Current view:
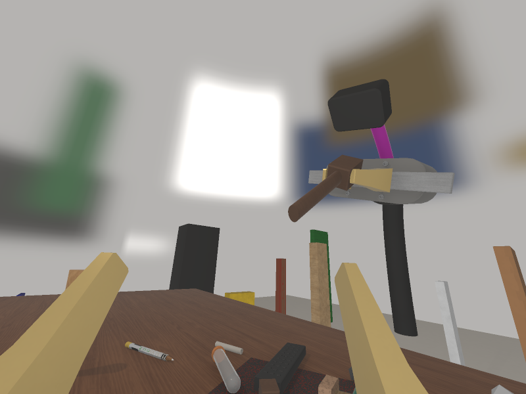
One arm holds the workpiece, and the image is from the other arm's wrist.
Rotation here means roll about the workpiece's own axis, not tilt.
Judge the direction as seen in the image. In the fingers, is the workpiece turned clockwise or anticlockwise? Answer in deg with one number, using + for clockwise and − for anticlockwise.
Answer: +16.5
